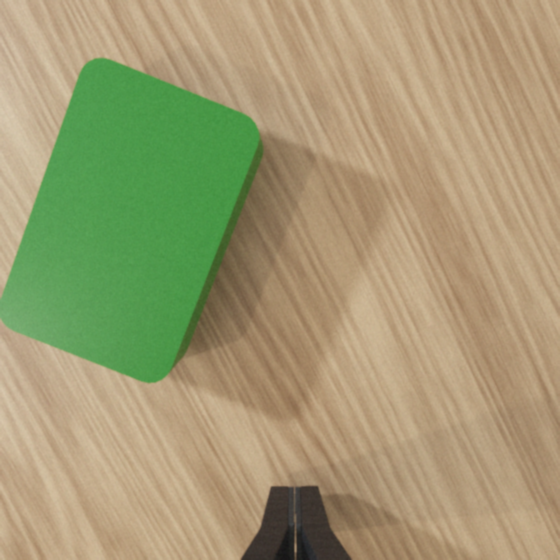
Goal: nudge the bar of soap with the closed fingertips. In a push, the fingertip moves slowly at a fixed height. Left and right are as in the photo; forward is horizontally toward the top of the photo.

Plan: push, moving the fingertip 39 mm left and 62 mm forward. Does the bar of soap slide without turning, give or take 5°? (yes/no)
no
